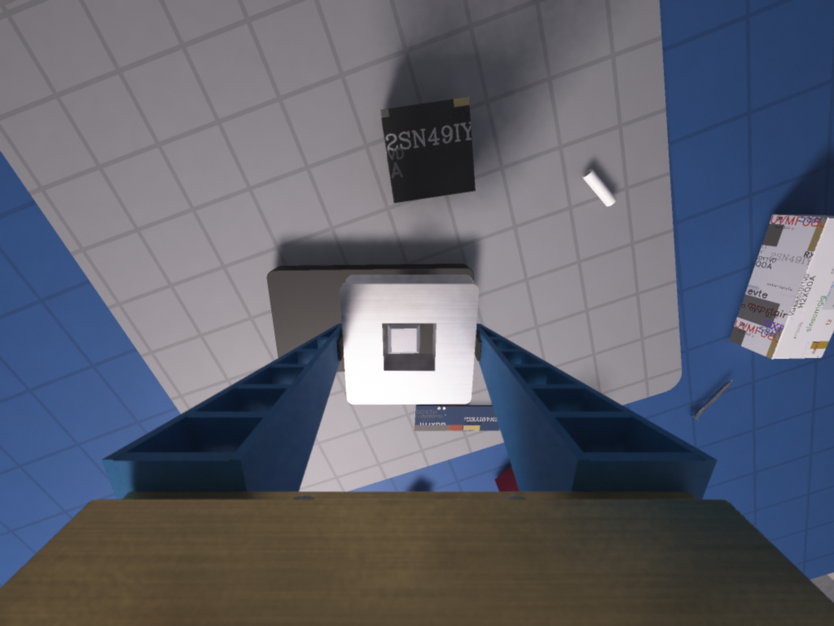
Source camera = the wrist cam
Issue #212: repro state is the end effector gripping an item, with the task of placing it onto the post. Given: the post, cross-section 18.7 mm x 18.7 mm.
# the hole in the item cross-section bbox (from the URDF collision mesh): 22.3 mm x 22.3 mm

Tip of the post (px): x=404, y=340
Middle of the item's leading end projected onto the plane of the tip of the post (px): x=405, y=308
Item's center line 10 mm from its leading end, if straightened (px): x=410, y=341
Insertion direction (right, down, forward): [-0.06, -0.33, 0.94]
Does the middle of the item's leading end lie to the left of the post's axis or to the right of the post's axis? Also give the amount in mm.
3.2 mm right
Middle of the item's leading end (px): x=409, y=332
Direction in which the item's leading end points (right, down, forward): [0.00, -0.33, 0.94]
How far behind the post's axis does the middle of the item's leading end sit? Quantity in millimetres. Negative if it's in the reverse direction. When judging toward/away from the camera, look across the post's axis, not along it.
-19.0
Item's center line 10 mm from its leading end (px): x=409, y=341
